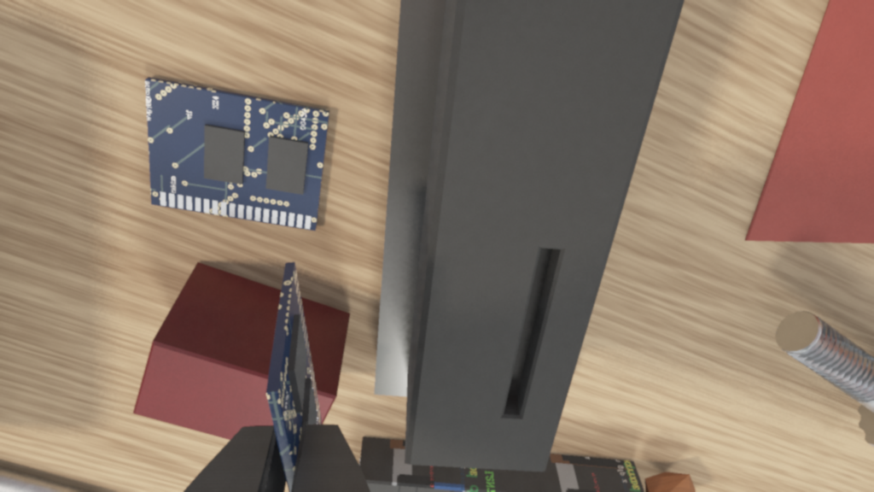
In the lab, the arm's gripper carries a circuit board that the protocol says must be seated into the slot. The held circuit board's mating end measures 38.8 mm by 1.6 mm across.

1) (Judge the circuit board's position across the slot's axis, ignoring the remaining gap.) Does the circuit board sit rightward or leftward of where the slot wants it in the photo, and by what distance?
Leftward, 42.4 mm

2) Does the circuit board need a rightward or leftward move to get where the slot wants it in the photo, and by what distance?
Rightward, 42.4 mm

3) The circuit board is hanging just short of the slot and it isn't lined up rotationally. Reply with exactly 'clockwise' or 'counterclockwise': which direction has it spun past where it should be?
counterclockwise

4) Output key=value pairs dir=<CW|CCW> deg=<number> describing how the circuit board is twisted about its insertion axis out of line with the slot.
dir=CCW deg=7

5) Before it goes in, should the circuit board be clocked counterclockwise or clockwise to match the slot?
clockwise

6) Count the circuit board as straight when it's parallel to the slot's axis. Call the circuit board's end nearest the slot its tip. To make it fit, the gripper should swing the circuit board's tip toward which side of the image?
Right

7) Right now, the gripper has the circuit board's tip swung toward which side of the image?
Left

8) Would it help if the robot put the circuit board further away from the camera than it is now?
No
